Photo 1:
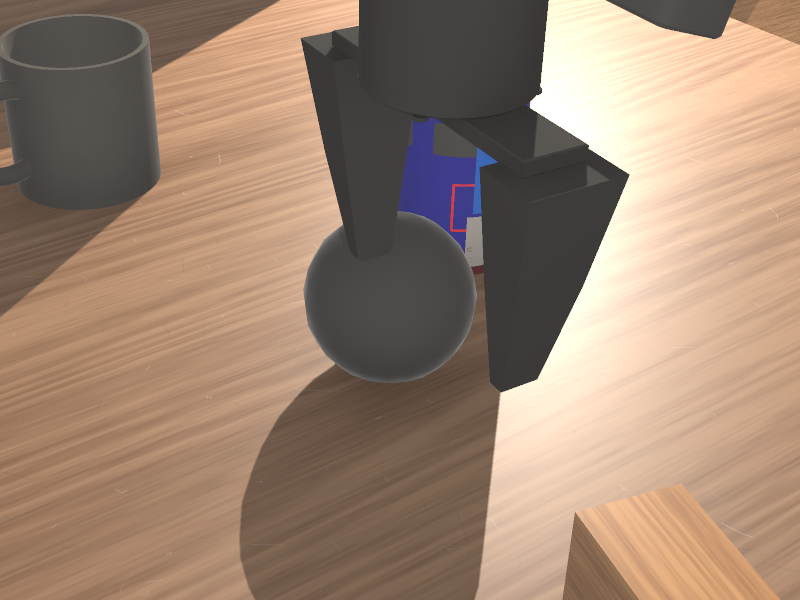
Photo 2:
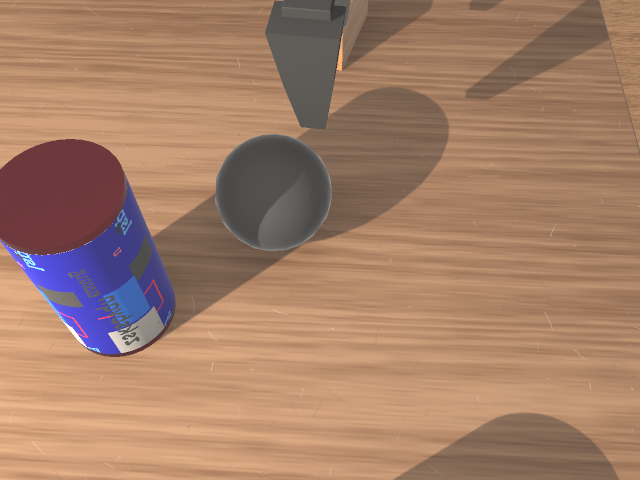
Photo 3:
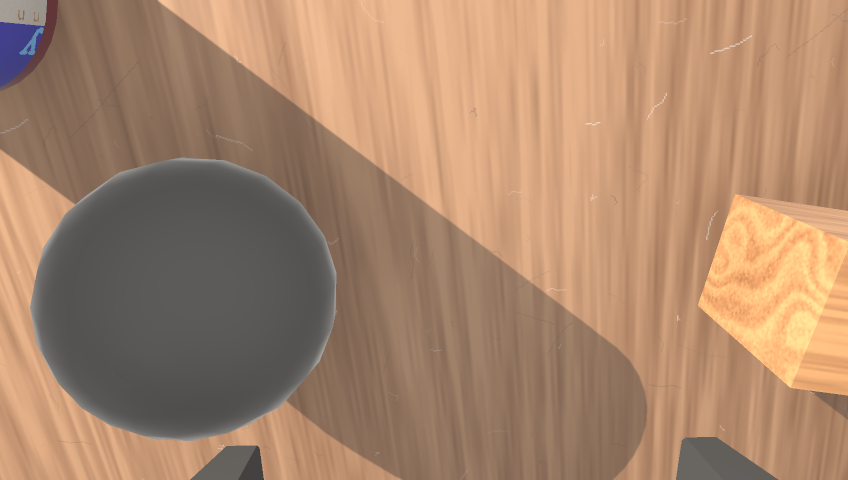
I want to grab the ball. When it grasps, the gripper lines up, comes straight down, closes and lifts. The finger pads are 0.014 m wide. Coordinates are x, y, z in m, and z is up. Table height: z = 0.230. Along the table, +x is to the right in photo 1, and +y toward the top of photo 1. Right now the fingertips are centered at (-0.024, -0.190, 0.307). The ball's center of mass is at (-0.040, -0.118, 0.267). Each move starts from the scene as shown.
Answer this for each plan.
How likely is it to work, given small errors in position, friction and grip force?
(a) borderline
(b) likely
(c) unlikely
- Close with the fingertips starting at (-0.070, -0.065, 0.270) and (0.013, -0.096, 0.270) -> c
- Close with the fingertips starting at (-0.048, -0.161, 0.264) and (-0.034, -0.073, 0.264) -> b
